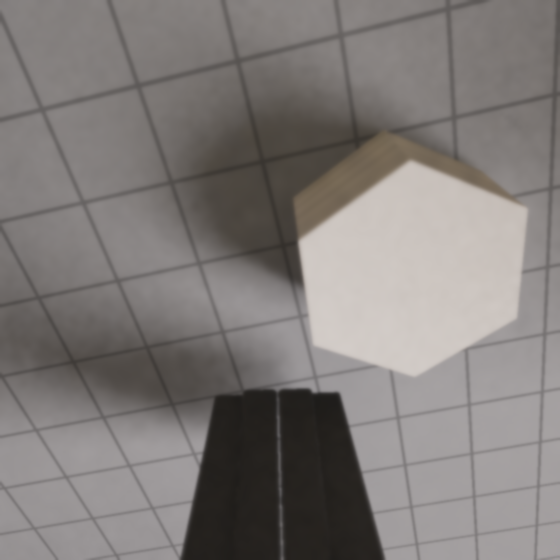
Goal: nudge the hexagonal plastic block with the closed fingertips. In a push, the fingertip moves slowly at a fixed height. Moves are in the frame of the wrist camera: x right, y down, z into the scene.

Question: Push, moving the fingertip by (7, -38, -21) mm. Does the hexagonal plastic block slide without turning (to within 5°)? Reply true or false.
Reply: false

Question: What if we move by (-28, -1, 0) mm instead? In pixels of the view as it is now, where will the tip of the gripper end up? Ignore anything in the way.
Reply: (131, 426)

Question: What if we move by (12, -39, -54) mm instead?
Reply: (419, 163)
